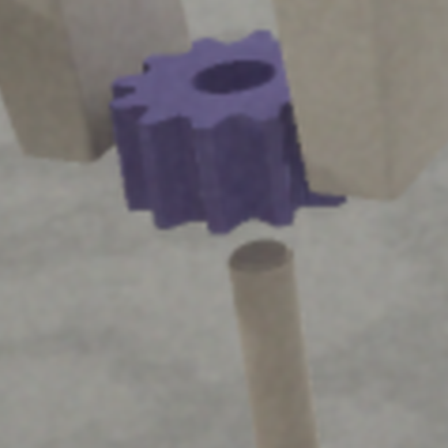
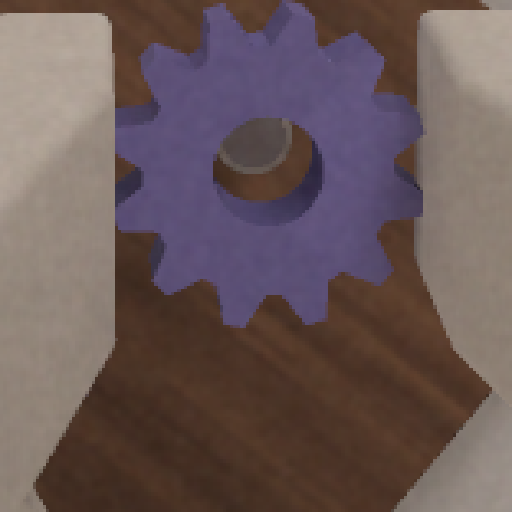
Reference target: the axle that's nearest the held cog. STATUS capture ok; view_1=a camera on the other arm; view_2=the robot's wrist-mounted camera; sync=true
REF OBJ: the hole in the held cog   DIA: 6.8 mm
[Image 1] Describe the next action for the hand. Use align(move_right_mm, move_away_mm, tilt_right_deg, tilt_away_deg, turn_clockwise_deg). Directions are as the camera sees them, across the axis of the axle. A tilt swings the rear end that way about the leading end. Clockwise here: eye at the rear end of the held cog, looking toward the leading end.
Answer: align(0.0, 0.0, 0, 0, 0)
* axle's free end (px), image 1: (259, 251)
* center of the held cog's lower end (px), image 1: (248, 179)
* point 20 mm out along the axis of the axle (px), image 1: (225, 18)
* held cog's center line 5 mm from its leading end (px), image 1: (240, 121)
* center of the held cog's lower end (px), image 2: (259, 150)
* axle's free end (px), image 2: (253, 136)
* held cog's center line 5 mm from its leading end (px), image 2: (264, 162)
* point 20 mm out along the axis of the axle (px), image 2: (274, 184)
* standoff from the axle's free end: 6 mm
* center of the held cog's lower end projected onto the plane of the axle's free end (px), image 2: (252, 136)
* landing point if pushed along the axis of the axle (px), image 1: (259, 251)

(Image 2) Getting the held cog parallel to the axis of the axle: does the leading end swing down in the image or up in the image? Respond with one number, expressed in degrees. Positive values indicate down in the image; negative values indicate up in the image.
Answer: 0
